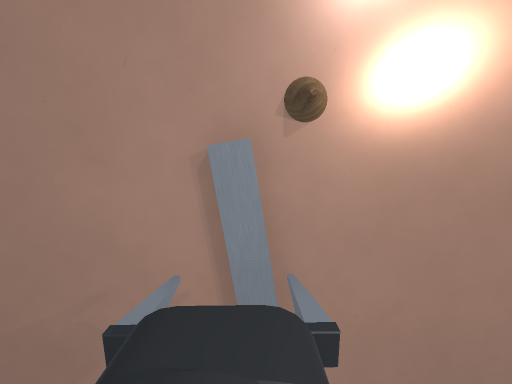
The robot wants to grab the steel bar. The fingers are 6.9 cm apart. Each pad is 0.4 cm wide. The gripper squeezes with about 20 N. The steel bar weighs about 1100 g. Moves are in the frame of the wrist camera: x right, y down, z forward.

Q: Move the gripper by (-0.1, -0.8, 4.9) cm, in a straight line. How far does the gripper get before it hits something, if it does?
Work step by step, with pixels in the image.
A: Path of the gripper's tip: (234, 277) to (238, 246)
Height above the table: 8.2 cm to 3.3 cm
Nothing is in the way.
Answer: All the way
